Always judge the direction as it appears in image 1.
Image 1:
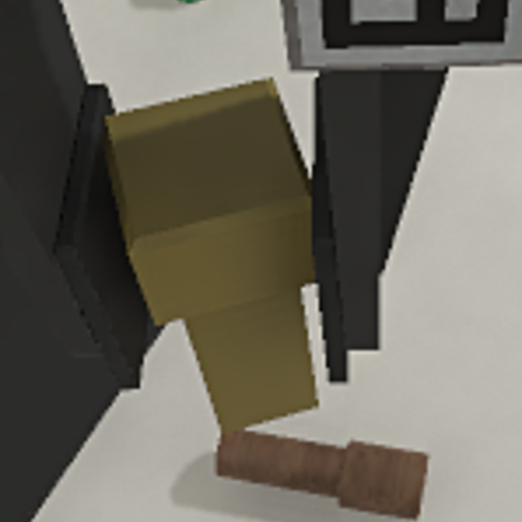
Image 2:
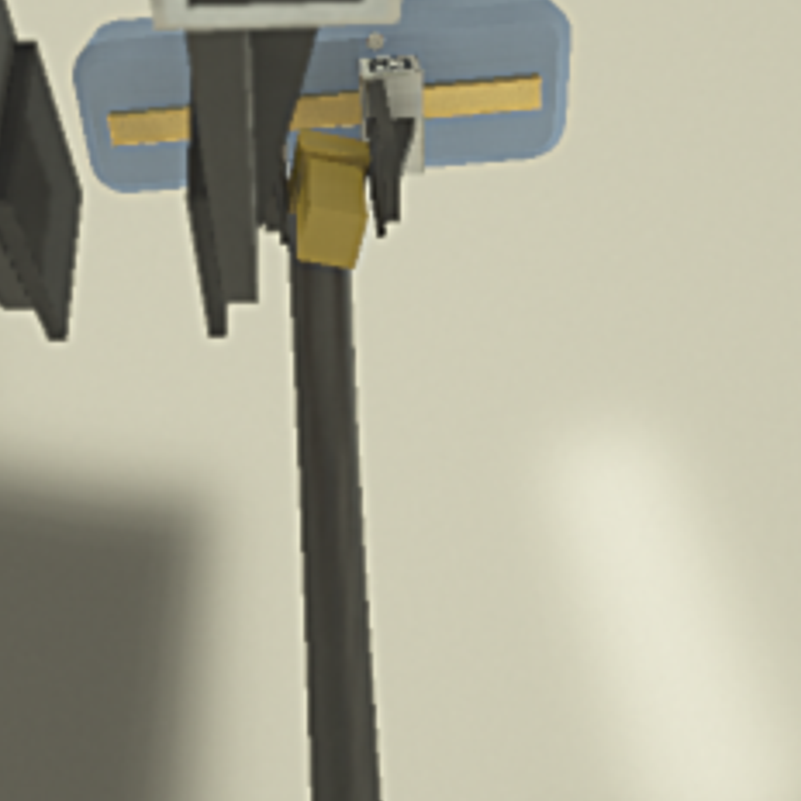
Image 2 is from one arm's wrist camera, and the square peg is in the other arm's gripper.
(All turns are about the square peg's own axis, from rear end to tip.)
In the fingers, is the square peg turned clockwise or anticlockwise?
Anticlockwise
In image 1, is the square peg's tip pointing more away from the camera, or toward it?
Away
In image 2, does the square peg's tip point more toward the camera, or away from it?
Toward
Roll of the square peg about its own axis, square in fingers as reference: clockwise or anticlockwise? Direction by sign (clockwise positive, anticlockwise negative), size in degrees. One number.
-16
